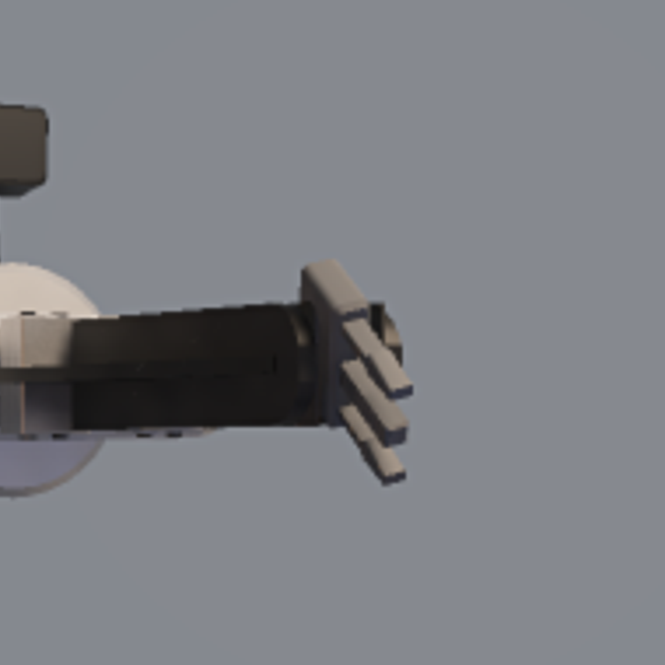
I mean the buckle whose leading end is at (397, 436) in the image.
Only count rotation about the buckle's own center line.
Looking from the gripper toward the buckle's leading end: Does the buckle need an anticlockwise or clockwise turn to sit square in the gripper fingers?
Anticlockwise

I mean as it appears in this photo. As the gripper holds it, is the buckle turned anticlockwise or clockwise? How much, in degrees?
18° anticlockwise

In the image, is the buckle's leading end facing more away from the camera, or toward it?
Toward
